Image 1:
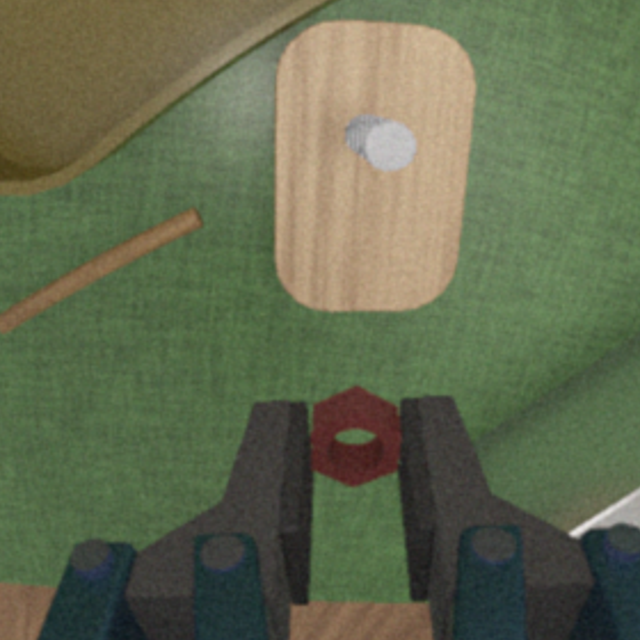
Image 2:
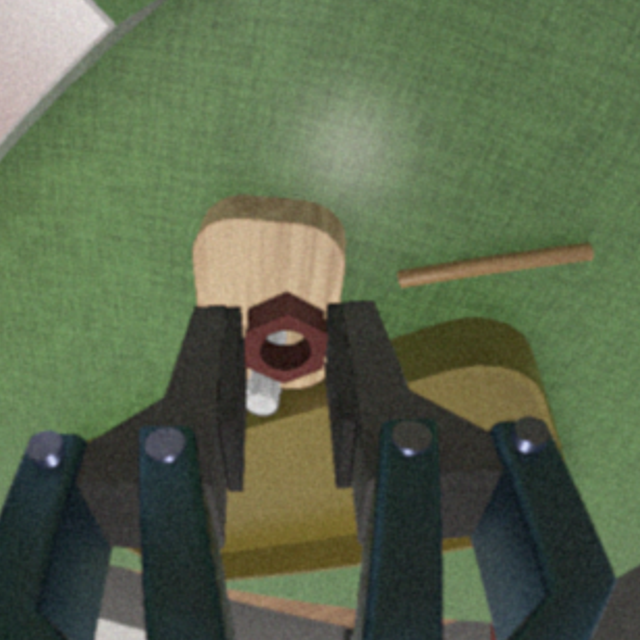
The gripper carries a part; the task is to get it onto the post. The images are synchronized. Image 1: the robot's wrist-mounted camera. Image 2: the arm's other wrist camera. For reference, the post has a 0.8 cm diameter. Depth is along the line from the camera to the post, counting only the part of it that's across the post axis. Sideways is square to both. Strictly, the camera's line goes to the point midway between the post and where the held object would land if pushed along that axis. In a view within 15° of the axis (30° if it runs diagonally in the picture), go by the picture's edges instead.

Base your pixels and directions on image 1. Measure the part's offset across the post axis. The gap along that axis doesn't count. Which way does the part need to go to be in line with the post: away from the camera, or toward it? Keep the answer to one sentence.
It needs to go toward the camera.

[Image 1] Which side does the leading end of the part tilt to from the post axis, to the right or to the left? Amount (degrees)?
right, 9.2 degrees

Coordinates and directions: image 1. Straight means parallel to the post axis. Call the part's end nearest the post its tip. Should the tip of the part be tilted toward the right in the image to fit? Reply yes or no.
no

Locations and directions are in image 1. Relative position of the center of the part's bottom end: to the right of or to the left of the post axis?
left

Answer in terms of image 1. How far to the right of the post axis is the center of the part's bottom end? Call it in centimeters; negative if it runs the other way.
-2.45
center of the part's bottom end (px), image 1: (354, 423)
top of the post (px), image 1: (391, 146)
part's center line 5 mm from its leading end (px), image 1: (355, 444)
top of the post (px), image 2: (260, 404)
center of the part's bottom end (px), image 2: (284, 325)
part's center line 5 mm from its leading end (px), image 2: (285, 344)
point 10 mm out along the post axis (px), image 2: (255, 439)
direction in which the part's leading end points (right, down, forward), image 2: [-0.03, -0.72, 0.70]
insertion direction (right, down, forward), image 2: [0.10, -0.78, 0.61]
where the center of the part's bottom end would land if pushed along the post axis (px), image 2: (292, 276)
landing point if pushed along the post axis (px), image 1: (343, 383)

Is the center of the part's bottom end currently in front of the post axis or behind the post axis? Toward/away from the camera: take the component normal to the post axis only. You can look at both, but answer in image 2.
in front

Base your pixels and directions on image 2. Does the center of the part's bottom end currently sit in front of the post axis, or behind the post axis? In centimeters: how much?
in front, 4.07 cm
